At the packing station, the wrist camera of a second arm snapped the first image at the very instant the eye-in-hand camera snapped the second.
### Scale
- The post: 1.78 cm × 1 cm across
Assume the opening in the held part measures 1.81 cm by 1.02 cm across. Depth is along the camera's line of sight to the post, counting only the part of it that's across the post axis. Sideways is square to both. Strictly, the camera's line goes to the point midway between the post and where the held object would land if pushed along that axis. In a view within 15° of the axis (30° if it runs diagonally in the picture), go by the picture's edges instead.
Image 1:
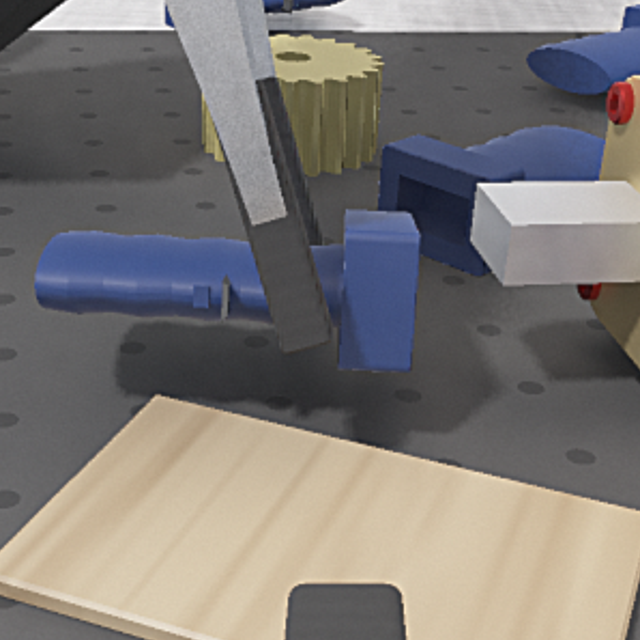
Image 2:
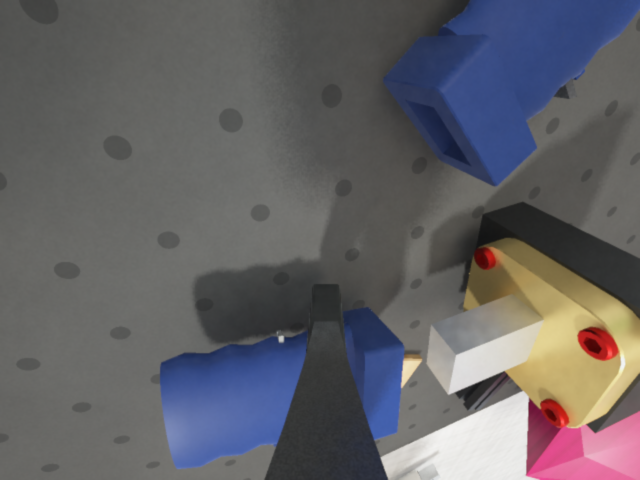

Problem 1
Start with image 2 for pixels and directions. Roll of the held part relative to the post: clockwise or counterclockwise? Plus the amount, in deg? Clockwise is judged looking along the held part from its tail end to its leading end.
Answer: 15 degrees counterclockwise

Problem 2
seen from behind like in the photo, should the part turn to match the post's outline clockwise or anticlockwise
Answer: clockwise

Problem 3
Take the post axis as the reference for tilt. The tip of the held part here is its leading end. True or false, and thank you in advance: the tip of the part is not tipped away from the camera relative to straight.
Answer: False

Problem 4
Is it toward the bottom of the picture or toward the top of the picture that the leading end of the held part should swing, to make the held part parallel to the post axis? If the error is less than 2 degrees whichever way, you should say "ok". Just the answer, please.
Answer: Up

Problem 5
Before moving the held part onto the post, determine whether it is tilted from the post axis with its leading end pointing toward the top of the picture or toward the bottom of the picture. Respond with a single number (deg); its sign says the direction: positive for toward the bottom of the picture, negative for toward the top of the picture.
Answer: +6

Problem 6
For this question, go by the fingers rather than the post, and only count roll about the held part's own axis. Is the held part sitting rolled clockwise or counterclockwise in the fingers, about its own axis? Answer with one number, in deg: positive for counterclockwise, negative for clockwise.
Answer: 0

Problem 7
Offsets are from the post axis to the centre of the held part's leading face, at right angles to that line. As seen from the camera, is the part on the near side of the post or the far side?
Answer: far

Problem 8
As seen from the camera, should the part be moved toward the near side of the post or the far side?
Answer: near

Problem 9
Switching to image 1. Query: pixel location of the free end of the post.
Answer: [490, 233]

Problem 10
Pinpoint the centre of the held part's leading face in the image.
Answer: [410, 289]

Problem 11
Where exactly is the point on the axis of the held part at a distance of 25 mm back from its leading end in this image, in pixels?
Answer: [251, 280]

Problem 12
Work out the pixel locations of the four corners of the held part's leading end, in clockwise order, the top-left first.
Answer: [410, 211], [421, 234], [411, 375], [401, 335]

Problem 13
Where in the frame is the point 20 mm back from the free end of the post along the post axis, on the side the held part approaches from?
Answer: [367, 235]

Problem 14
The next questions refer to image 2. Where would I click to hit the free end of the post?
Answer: [439, 360]

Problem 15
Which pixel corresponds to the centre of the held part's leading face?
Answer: [381, 366]

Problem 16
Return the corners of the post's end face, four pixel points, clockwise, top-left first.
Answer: [431, 324], [456, 355], [448, 394], [426, 363]

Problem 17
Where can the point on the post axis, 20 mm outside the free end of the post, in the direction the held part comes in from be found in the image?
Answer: [371, 387]

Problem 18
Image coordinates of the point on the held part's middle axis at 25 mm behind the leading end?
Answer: [296, 386]

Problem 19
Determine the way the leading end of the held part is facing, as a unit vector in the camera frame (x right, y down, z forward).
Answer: [0.95, -0.10, 0.29]

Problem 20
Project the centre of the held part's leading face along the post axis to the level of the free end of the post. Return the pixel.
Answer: [423, 349]

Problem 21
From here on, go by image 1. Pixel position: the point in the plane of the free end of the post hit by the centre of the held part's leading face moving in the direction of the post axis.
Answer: [493, 286]
